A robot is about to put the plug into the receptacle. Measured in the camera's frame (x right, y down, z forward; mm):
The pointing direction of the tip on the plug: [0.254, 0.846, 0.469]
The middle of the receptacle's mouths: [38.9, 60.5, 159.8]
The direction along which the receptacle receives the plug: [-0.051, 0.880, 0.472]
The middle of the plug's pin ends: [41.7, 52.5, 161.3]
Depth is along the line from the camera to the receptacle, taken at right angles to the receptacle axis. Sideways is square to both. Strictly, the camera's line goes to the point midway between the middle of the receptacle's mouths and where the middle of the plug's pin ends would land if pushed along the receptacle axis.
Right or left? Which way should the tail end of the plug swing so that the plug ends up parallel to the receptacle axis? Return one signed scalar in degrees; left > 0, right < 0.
-16.0
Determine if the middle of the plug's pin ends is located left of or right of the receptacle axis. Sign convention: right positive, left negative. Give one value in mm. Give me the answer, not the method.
0.4
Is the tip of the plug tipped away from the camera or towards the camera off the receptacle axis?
Away
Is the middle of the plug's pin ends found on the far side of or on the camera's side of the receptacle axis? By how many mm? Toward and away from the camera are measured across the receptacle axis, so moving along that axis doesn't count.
Far side, 5.6 mm
